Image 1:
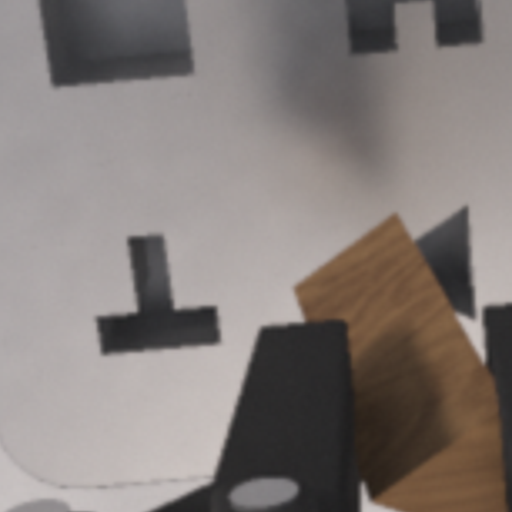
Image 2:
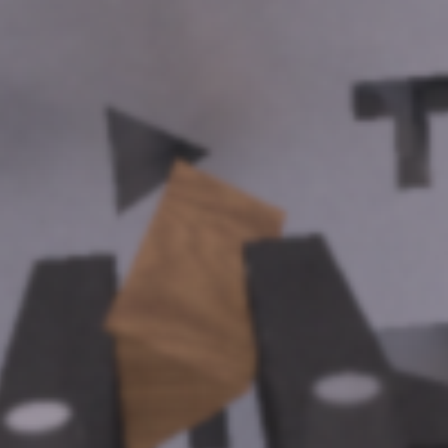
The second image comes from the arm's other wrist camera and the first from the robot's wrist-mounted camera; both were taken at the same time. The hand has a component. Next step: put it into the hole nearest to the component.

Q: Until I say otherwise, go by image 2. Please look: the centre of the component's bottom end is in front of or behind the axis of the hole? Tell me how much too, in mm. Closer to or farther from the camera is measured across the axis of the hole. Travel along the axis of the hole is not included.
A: behind, 3.9 mm
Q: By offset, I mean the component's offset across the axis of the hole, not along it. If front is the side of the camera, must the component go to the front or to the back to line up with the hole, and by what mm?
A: To the front, 3.9 mm.
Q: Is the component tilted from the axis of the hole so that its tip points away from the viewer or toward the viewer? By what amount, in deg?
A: away, 1°
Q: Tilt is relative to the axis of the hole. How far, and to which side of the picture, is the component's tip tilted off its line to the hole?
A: 8° to the right
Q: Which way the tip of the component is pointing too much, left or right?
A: It points too much to the right.
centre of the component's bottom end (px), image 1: (365, 277)
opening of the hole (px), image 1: (436, 267)
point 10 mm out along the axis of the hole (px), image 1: (440, 296)
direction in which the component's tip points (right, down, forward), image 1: [-0.18, -0.35, 0.92]
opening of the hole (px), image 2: (144, 158)
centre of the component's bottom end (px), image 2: (217, 215)
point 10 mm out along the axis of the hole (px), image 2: (145, 182)
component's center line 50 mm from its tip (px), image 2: (161, 386)
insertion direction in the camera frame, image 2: [-0.03, -0.33, 0.94]
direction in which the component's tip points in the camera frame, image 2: [0.11, -0.32, 0.94]
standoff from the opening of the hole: 12.5 mm
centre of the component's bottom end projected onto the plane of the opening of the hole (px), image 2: (212, 183)
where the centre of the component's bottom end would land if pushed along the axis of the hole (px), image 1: (364, 241)
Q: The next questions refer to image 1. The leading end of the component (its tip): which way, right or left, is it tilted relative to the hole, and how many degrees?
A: Left, 8°
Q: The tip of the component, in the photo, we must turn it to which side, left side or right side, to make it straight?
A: right
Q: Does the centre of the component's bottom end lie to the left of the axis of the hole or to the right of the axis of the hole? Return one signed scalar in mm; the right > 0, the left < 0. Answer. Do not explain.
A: -7.6
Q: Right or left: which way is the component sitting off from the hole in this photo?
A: left
